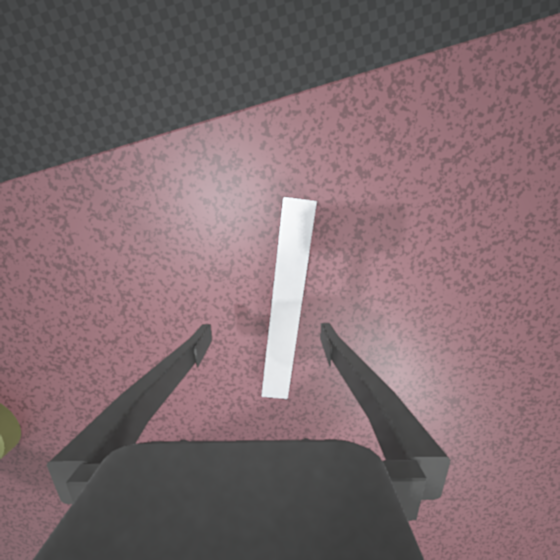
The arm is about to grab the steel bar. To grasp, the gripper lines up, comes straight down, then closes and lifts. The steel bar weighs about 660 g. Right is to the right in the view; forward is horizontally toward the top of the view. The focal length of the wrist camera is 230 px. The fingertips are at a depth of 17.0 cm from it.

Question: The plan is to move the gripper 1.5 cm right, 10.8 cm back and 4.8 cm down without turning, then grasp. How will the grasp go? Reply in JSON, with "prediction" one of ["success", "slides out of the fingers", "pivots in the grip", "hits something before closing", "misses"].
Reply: {"prediction": "misses"}

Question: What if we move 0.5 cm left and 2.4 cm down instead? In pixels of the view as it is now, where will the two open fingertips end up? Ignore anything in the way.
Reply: (213, 317) and (308, 316)
